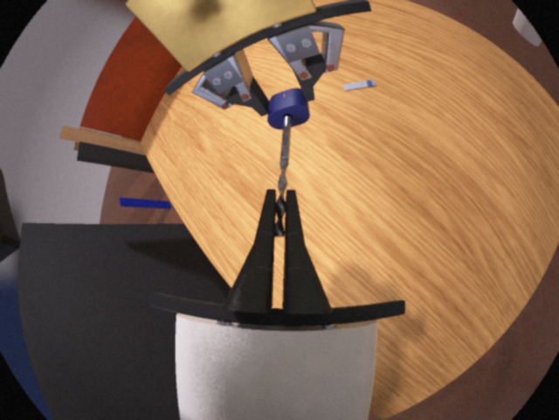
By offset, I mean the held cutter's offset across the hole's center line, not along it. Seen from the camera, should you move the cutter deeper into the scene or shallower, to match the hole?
Deeper
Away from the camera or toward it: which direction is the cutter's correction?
Away from the camera.
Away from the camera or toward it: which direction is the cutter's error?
Toward the camera.
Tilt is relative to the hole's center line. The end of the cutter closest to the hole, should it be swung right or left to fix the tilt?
It should be swung left.
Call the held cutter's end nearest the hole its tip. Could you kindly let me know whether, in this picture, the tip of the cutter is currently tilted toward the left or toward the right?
The tip is tilted toward the right.
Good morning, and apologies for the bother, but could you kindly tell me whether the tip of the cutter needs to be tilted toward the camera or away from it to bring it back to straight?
Away
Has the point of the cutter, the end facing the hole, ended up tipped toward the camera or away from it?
Toward the camera
